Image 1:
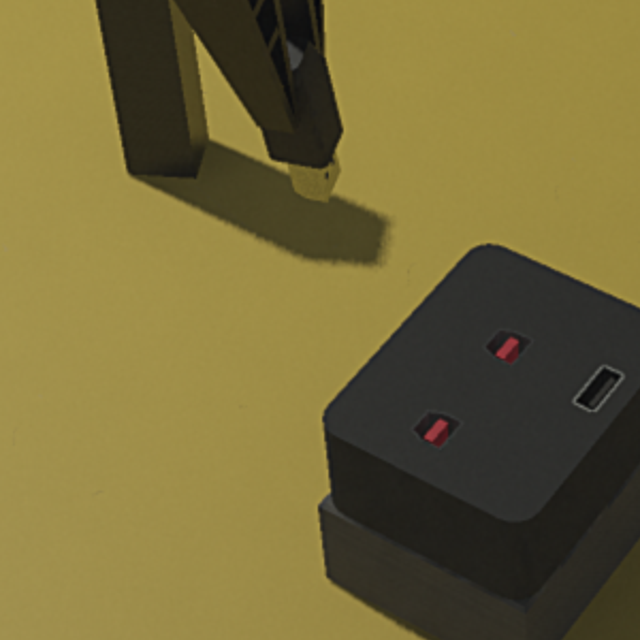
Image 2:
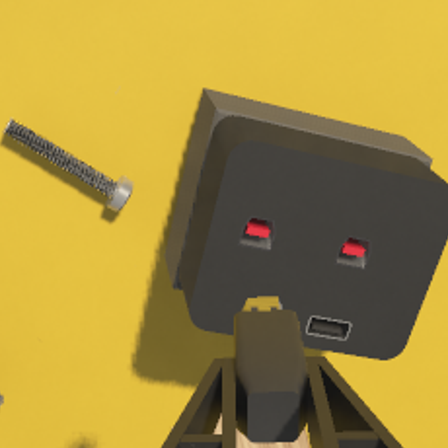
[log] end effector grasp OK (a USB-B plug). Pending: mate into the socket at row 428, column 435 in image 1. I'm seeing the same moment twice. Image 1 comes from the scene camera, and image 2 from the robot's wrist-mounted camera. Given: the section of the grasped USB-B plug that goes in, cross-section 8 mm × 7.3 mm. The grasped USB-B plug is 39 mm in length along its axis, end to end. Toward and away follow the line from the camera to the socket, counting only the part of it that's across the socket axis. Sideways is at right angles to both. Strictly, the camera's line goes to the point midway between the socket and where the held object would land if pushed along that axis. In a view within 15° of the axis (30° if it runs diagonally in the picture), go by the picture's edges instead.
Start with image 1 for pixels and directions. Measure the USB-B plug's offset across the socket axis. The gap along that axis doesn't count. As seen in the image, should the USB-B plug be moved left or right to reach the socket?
Right
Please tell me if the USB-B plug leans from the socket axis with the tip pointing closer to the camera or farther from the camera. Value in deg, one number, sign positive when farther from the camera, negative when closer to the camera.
+7
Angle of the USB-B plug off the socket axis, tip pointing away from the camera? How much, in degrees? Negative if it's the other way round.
+7
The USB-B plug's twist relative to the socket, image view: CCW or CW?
CCW
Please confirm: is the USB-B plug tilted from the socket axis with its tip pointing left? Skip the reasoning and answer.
No
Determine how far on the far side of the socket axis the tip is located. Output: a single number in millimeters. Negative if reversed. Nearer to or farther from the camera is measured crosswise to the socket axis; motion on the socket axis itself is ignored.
-7.6
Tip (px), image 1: [317, 184]
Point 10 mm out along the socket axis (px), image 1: [433, 398]
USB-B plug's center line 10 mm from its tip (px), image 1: [308, 151]
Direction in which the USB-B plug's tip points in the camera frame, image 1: [0.14, 0.55, 0.82]
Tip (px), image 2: [262, 315]
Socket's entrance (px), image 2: [258, 233]
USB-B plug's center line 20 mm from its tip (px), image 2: [267, 362]
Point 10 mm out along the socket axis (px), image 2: [265, 245]
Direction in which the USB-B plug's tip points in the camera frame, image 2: [-0.01, -0.49, 0.87]
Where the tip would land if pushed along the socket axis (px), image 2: [203, 180]
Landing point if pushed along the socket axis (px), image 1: [345, 461]
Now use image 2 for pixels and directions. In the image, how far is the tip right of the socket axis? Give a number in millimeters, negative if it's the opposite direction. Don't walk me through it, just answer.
-7.1
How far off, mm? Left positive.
7.1 mm
